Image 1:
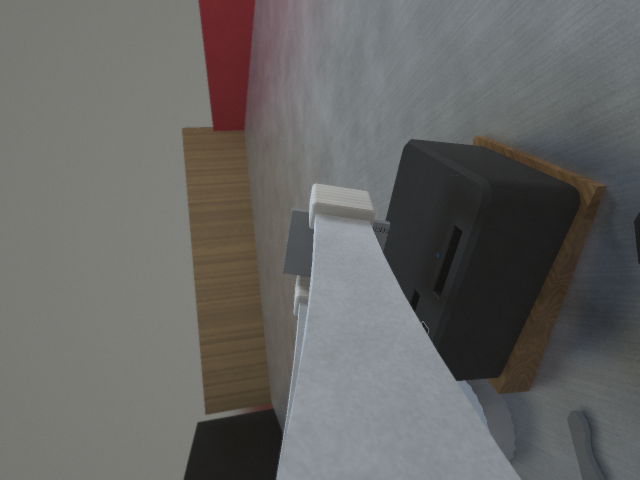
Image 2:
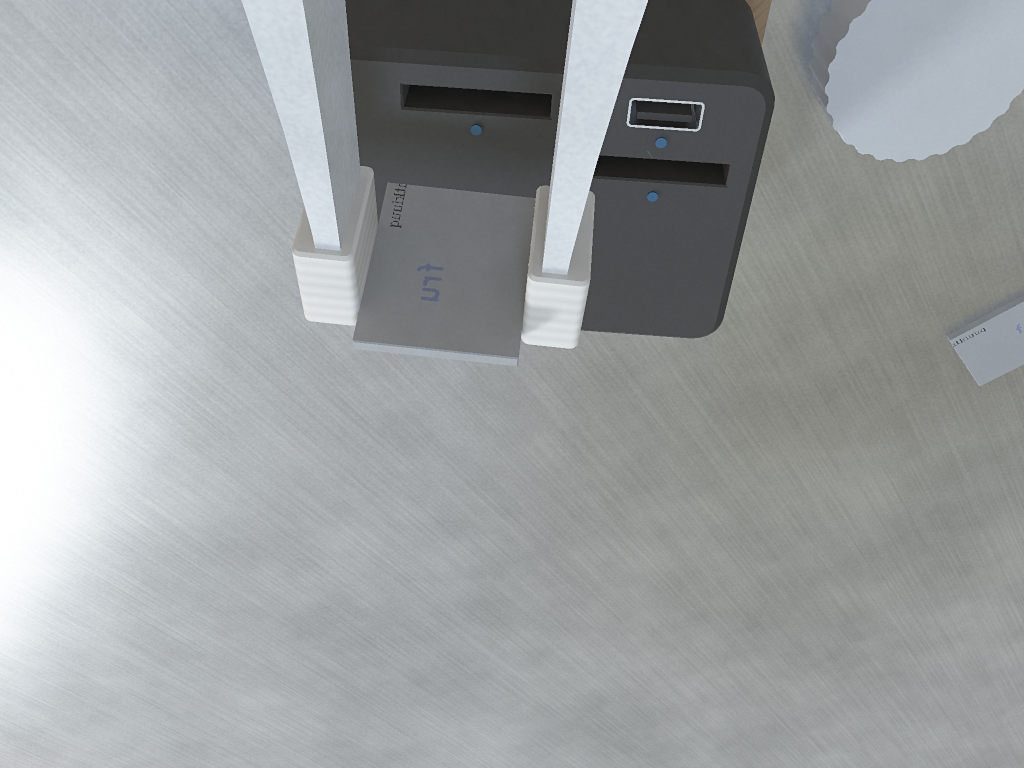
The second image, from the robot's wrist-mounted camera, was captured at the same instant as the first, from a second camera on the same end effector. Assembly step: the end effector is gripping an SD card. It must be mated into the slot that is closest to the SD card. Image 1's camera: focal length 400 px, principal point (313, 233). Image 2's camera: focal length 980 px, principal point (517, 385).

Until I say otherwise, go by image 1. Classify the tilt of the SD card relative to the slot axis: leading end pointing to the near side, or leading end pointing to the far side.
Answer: near side

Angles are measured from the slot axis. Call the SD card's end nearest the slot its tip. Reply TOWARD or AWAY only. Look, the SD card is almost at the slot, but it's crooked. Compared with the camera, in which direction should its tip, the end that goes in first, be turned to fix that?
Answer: AWAY

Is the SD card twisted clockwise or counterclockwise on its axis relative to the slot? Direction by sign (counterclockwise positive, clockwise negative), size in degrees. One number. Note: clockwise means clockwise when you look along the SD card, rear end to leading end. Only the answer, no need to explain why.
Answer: -2.1

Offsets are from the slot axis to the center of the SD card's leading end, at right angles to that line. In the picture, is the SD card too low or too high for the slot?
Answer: It's too high in the picture.

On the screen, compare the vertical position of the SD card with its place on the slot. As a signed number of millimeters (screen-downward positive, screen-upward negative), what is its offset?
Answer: -3 mm

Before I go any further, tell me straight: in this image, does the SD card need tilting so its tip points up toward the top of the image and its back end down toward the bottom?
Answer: Yes

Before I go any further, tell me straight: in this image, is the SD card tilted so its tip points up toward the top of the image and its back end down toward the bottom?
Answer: No

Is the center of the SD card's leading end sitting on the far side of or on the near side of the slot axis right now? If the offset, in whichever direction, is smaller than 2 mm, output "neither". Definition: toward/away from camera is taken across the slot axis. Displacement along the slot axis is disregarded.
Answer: far side

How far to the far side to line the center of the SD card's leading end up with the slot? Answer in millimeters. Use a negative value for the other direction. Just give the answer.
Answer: -4
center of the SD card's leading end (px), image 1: (381, 254)
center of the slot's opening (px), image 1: (446, 263)
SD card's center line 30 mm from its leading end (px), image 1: (293, 242)
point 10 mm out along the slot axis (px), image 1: (420, 262)
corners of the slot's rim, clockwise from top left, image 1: (454, 225), (461, 231), (439, 298), (433, 291)
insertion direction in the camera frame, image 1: [0.96, 0.03, 0.27]
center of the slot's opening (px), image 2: (476, 101)
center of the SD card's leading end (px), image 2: (461, 194)
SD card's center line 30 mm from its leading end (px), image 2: (437, 343)
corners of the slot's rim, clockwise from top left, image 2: (401, 85), (552, 95), (550, 118), (402, 107)
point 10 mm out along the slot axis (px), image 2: (471, 129)
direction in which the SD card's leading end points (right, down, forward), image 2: [0.09, -0.83, 0.55]
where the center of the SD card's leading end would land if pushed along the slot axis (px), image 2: (474, 125)
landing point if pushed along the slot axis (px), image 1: (440, 255)

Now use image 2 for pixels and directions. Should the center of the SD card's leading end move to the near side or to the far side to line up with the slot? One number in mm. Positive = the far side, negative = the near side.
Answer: -5

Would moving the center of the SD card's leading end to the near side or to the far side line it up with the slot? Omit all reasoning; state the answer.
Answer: near side
